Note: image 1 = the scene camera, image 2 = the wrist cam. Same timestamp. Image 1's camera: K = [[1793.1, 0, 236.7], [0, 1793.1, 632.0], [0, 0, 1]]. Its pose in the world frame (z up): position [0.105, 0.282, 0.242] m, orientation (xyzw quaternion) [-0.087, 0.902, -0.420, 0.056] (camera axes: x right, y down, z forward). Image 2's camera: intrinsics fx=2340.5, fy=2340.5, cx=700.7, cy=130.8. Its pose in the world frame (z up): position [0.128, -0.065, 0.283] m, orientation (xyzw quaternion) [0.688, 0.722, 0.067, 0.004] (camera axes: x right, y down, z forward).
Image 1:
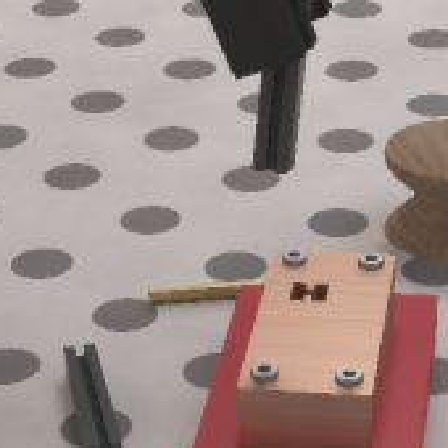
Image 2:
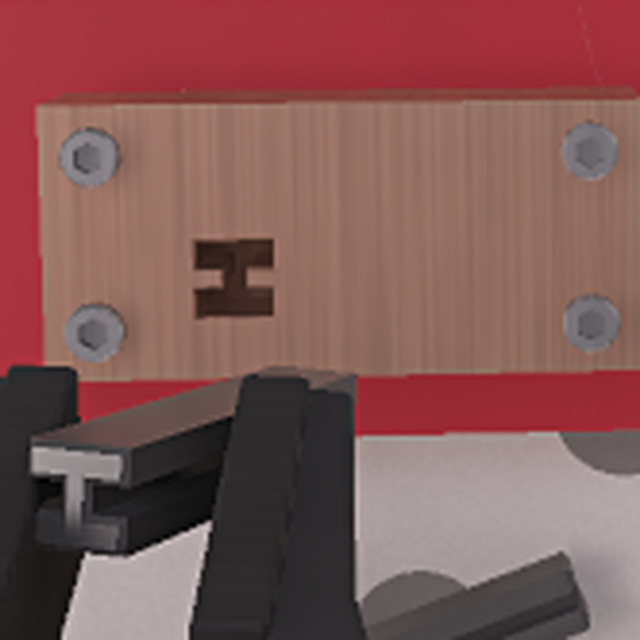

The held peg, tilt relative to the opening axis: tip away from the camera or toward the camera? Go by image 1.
toward
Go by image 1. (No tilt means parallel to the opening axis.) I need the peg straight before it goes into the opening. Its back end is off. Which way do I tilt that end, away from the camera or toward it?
Toward the camera.
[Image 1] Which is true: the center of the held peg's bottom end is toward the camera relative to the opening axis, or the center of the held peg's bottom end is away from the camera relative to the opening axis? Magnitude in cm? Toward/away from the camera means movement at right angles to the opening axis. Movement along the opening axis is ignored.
1.04 cm toward
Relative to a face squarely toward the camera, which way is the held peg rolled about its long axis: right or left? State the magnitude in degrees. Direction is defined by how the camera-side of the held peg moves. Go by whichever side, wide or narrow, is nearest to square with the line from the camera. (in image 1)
Hard to tell from this view: probably between 31 degrees left and 3 degrees right. I'd look again from closer, or from another side.
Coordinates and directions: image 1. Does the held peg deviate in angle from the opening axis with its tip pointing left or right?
left
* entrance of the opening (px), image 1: (309, 292)
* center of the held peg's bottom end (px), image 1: (272, 170)
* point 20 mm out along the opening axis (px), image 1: (309, 215)
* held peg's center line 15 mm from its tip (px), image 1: (280, 100)
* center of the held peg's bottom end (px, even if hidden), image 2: (316, 411)
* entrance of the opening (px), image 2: (234, 278)
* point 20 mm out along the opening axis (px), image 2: (211, 311)
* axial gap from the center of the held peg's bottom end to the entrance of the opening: 3.63 cm
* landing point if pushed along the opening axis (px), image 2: (341, 337)
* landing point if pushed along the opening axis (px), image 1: (275, 314)
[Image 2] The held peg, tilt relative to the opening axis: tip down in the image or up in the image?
down
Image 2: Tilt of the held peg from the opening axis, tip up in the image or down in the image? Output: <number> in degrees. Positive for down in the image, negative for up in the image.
5
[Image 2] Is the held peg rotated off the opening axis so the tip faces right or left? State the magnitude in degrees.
17 degrees right
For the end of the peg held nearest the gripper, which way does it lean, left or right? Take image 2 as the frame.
left
